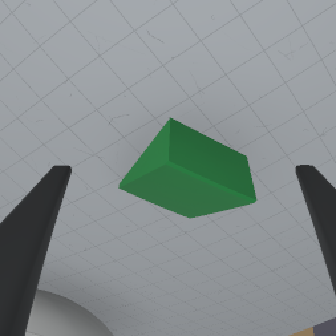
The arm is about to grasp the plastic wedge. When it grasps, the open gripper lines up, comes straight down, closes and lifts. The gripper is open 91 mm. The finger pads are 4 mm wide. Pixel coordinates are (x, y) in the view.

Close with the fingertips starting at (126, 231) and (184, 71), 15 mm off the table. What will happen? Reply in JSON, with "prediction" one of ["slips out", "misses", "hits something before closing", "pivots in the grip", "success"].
{"prediction": "slips out"}
